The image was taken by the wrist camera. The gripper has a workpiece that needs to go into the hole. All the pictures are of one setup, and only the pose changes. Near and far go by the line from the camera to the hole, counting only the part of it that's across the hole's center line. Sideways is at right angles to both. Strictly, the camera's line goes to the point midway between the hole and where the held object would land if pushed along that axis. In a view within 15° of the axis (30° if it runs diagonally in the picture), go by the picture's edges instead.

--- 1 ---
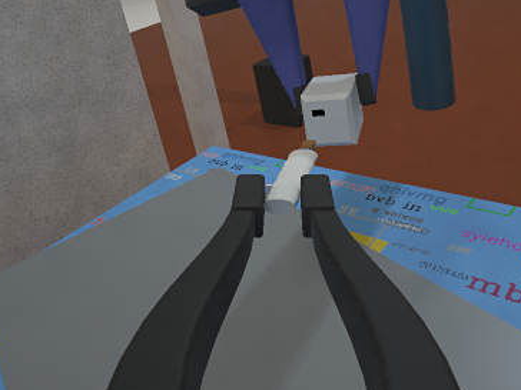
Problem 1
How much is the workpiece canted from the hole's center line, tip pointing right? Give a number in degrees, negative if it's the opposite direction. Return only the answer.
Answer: 0
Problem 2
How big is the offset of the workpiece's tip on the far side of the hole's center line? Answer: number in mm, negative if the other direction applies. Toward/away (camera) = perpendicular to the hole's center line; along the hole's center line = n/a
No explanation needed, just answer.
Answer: 3.3
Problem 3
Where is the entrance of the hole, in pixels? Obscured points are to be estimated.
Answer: (318, 113)
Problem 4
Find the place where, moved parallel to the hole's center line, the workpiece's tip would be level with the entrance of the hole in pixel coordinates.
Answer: (320, 122)

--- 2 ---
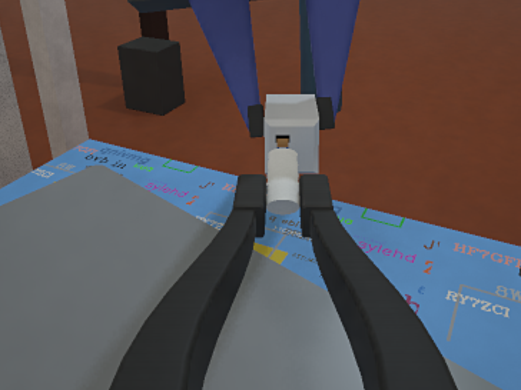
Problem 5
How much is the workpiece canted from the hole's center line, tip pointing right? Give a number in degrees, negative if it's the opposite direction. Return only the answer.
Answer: 0
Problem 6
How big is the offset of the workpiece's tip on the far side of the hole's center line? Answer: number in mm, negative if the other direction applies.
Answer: 0.0
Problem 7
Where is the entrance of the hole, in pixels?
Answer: (282, 139)
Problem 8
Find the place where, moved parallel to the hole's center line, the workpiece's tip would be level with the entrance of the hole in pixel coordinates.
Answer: (282, 139)

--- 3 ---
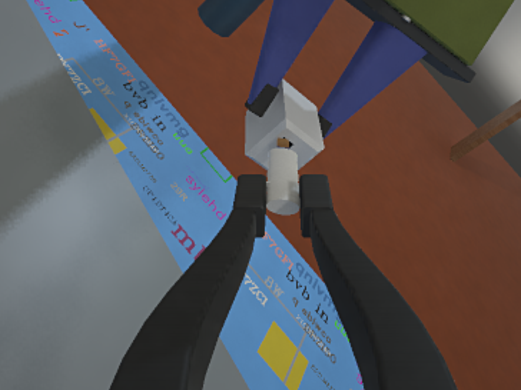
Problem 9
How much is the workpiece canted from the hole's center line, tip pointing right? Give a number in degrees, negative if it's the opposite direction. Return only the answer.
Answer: 2
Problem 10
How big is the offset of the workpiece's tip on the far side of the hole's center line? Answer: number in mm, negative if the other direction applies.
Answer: -1.7
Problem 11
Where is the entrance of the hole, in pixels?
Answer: (286, 143)
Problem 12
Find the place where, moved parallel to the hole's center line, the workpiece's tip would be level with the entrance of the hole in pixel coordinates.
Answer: (282, 140)

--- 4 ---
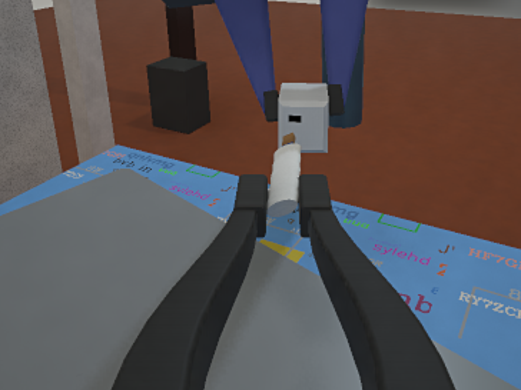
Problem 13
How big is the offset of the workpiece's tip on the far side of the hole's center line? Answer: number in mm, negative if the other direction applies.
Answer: 0.5
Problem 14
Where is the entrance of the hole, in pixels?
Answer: (294, 118)
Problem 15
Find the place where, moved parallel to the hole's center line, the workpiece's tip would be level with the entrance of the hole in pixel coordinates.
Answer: (291, 119)

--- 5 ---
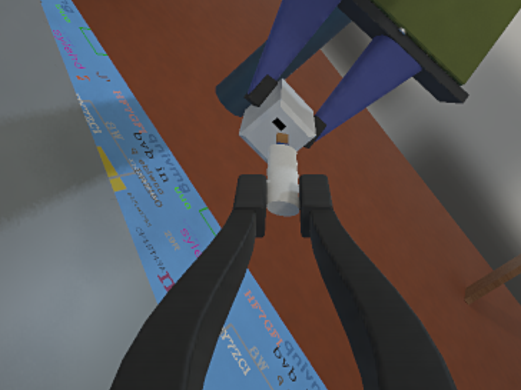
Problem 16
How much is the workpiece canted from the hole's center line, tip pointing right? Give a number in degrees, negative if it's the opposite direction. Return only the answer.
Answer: -2
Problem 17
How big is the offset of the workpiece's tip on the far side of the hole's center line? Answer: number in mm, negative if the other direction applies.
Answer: 0.9
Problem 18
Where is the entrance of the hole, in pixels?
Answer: (279, 124)
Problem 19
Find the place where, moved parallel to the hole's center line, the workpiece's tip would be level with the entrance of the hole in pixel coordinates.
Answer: (282, 126)

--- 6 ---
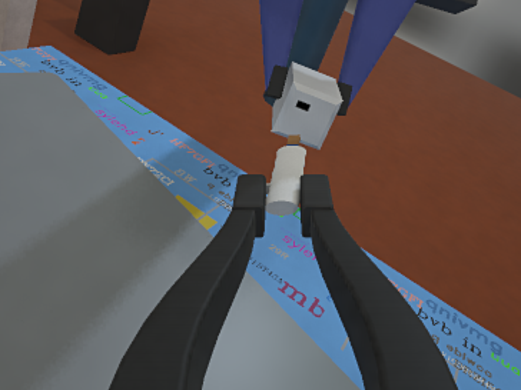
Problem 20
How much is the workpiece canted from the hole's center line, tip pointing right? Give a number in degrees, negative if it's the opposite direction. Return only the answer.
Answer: 6
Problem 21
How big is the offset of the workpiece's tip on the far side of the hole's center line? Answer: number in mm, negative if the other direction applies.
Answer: 8.7
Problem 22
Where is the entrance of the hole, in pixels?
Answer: (303, 105)
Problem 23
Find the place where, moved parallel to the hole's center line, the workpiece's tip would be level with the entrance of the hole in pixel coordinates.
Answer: (294, 126)

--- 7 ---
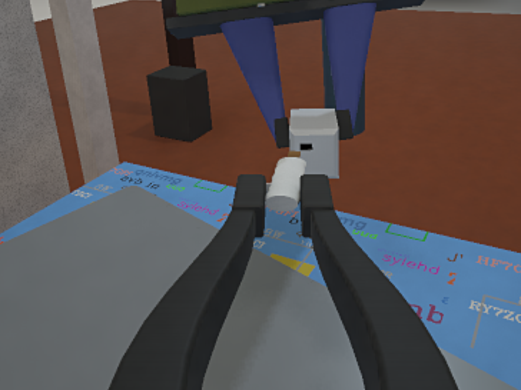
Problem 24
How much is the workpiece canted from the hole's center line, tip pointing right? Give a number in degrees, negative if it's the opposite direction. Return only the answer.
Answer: 4
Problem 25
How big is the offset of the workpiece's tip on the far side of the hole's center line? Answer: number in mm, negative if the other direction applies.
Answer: -6.2
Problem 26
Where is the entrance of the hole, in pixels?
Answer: (306, 147)
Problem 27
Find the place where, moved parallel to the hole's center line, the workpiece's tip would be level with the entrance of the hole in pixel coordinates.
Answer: (295, 133)
